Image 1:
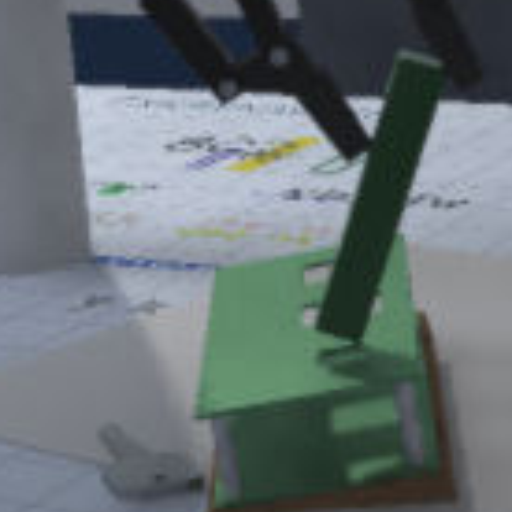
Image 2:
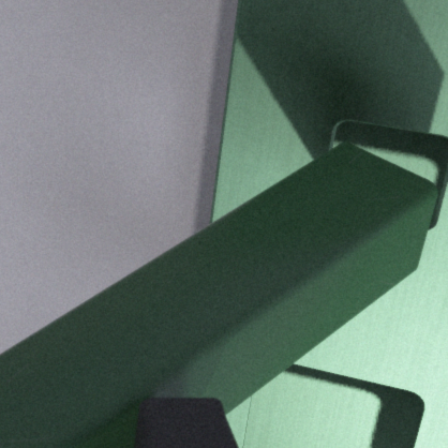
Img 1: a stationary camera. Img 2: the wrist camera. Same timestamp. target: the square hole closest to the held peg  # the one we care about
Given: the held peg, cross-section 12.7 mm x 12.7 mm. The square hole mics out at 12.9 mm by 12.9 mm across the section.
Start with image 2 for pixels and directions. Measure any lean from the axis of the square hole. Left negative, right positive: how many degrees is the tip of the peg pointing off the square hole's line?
28°
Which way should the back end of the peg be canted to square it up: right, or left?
It should be canted right.
